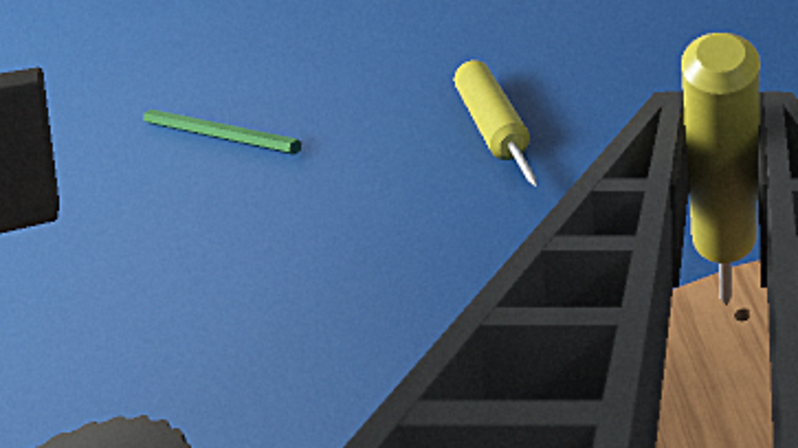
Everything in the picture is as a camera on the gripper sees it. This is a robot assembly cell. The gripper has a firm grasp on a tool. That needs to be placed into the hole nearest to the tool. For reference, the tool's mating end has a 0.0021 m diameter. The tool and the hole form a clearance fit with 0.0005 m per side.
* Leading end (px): (726, 304)
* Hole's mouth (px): (743, 314)
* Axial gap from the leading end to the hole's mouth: 4.7 mm
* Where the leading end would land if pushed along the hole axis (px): (730, 325)
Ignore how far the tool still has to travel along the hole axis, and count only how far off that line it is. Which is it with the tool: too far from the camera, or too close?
Too close to the camera, 1.8 mm.
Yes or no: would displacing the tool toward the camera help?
No
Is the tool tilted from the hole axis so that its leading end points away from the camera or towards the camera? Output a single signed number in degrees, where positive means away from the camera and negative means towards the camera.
+21
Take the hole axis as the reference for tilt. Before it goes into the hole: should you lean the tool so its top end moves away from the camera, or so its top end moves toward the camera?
away
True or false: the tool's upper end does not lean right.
false
